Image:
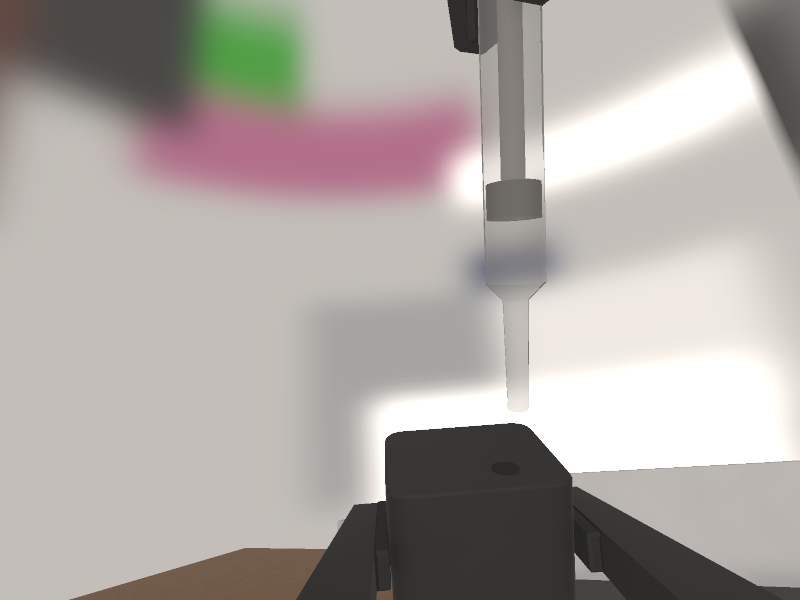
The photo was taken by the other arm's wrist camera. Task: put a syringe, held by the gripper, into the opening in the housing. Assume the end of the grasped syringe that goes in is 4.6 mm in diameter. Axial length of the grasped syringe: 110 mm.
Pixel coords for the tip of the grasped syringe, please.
(518, 408)

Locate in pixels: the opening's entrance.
(505, 468)

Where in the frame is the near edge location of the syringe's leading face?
(518, 412)

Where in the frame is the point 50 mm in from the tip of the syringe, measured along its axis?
(511, 126)

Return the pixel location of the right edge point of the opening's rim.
(520, 469)

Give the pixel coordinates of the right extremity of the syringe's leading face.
(528, 409)

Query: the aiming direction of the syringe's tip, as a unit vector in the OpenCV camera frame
[0.04, 1.00, 0.08]

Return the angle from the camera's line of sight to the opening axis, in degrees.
63.9 degrees

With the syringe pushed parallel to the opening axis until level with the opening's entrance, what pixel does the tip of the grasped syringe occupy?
(520, 466)

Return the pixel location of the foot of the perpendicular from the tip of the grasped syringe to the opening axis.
(502, 410)

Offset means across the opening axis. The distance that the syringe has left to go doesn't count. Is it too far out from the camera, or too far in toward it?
Too far out from the camera, 1.1 mm.

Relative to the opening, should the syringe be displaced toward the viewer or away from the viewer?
Toward the viewer

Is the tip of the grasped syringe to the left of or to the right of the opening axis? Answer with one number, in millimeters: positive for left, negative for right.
-2.7

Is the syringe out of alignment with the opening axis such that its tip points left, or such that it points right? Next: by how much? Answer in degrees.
left, 1.1 degrees

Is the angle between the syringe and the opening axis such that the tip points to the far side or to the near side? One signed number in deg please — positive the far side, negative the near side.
-0.6

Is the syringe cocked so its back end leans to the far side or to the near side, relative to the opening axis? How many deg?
far side, 0.6 degrees
